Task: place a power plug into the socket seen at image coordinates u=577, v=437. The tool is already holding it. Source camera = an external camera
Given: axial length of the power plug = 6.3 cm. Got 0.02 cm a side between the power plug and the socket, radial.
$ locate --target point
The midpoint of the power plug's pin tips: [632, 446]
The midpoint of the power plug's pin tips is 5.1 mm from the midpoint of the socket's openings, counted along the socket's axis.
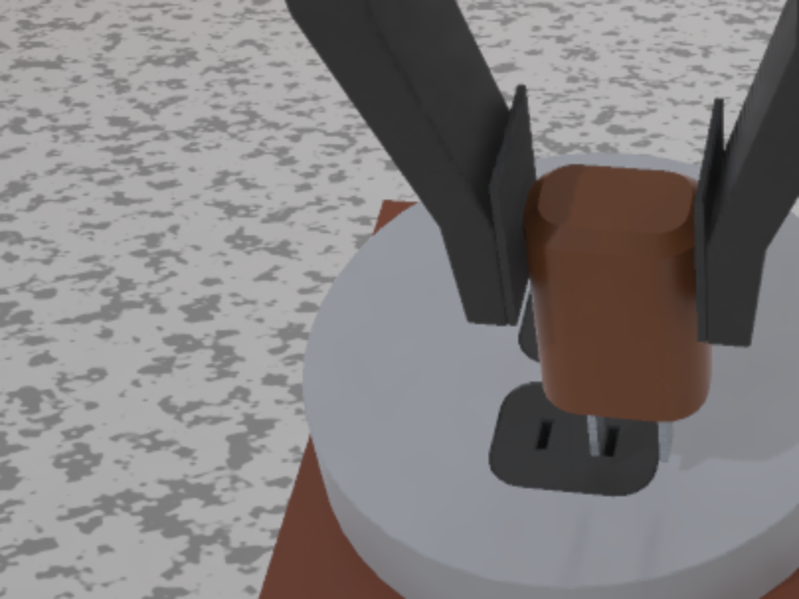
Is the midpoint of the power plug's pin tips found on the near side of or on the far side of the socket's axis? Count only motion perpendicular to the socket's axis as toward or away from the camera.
Near side
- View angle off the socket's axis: 39 degrees
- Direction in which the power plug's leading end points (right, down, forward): [0.07, 0.55, 0.83]
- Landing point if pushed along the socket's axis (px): [633, 463]
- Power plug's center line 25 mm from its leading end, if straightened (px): [626, 356]
